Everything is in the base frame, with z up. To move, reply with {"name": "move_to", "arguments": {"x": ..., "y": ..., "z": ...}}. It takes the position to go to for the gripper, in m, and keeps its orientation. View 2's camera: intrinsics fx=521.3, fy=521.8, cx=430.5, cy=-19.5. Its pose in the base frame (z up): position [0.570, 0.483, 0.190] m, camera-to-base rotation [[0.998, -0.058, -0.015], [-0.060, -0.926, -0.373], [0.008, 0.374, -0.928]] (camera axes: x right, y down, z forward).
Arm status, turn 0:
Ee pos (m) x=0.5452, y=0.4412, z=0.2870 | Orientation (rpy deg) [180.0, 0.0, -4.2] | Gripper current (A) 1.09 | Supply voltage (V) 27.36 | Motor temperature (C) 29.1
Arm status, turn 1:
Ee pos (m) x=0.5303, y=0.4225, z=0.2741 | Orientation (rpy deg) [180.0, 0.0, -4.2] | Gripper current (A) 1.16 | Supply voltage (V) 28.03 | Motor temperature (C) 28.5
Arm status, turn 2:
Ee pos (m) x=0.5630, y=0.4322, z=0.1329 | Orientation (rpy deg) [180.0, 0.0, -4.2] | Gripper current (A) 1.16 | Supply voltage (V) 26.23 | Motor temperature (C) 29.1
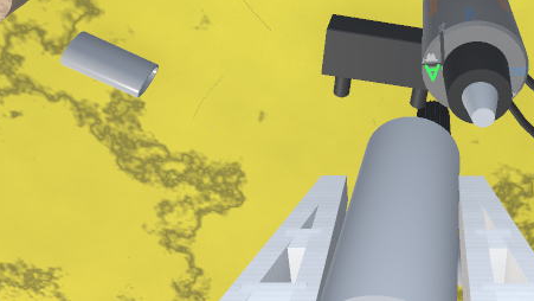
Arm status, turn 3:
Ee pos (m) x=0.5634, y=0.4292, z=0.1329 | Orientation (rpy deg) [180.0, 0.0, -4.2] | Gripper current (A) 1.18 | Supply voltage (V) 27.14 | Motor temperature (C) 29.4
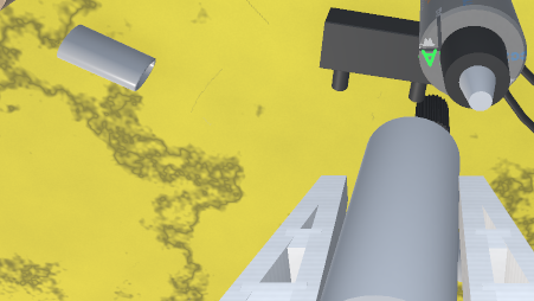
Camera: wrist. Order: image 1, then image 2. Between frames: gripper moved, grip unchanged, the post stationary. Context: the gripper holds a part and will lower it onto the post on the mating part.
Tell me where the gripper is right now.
x=0.5634, y=0.4292, z=0.1329

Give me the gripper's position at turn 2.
x=0.5630, y=0.4322, z=0.1329

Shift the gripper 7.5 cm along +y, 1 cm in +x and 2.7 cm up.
{"name": "move_to", "arguments": {"x": 0.5734, "y": 0.5042, "z": 0.1599}}
